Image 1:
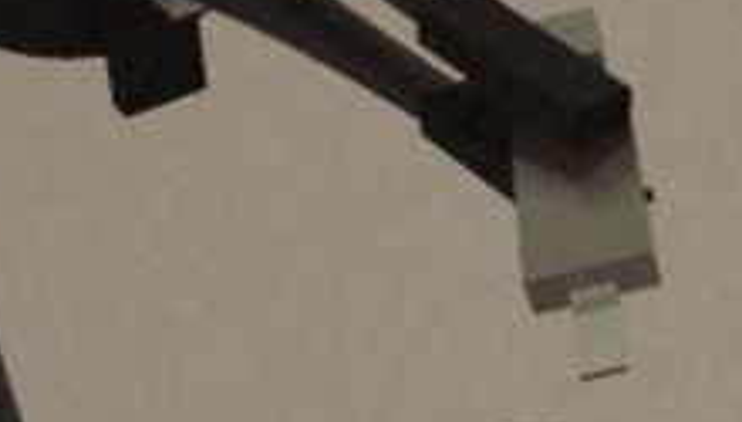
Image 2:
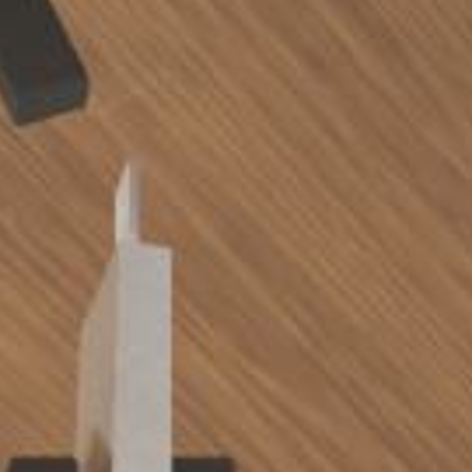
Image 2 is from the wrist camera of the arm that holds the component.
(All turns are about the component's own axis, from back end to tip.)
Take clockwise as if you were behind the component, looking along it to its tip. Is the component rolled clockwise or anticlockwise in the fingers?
clockwise
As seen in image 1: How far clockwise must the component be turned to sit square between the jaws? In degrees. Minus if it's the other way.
16.5
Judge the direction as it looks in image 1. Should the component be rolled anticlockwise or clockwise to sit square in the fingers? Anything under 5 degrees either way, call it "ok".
clockwise
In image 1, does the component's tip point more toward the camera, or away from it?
toward
